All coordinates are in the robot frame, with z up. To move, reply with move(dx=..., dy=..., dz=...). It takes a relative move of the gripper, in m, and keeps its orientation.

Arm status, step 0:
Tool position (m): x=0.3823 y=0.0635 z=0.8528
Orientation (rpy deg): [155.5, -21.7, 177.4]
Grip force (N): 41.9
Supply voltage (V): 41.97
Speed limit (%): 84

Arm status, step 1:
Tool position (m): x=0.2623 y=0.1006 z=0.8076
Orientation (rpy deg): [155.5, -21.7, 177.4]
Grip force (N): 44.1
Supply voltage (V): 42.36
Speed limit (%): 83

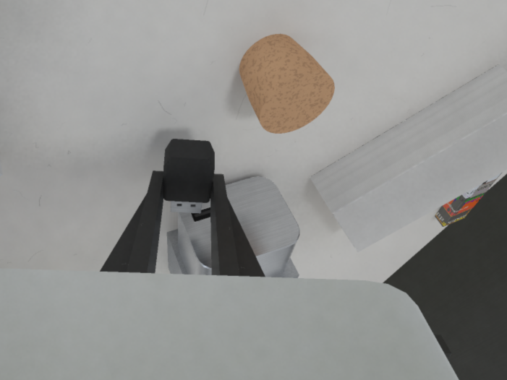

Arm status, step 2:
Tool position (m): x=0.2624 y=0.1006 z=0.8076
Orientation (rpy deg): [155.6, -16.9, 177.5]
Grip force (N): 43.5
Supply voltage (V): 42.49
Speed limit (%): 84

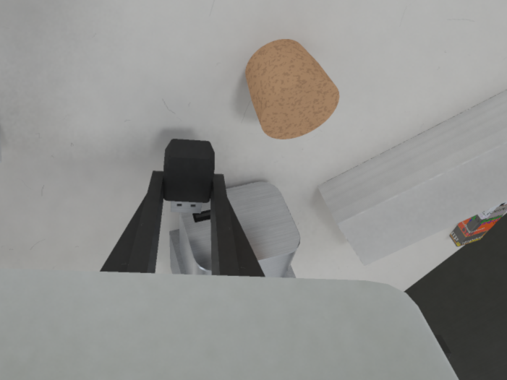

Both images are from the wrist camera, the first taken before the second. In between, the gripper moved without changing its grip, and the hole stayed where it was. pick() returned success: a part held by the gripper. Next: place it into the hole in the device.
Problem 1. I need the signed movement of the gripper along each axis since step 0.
x=-0.1199 y=0.0371 z=-0.0452
